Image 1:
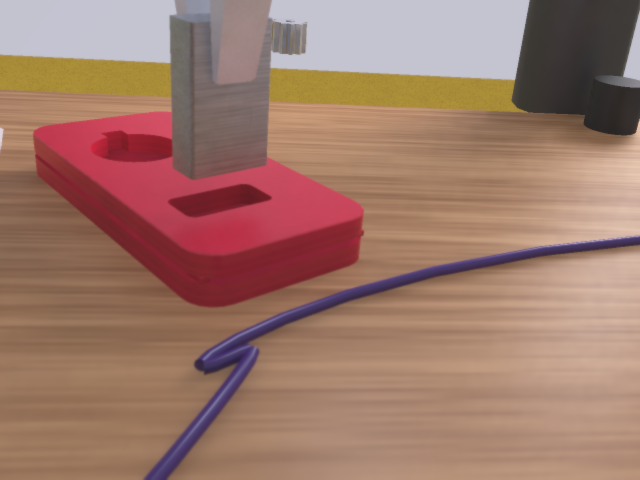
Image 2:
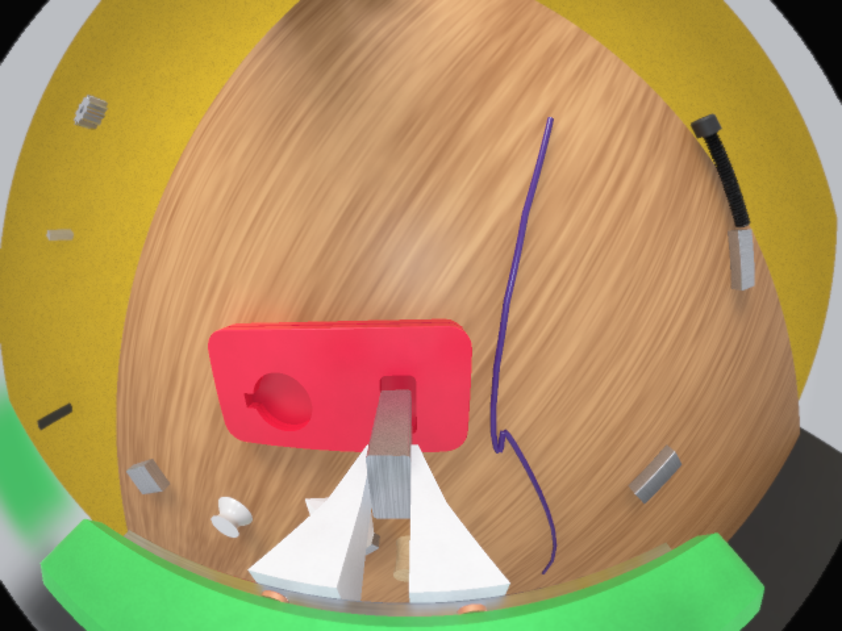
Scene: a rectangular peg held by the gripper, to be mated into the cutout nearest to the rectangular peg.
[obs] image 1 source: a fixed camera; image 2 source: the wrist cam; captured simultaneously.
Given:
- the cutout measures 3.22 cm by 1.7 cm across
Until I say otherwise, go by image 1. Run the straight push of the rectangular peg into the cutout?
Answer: Yes. It's lined up and straight, so guide it straight in.
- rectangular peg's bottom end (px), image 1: (220, 166)
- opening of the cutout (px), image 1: (220, 199)
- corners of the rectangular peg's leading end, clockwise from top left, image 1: (171, 167), (245, 153), (268, 165), (192, 180)
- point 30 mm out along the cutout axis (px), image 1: (221, 109)
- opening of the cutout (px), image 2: (398, 406)
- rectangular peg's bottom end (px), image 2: (397, 418)
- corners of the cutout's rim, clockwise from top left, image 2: (378, 375), (416, 375), (416, 434), (382, 434)
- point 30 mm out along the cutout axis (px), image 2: (395, 441)
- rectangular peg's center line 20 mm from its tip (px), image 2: (394, 444)
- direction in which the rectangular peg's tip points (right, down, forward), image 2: [0.01, -0.20, 0.98]
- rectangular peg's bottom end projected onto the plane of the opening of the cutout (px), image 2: (398, 406)
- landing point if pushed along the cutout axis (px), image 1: (220, 199)
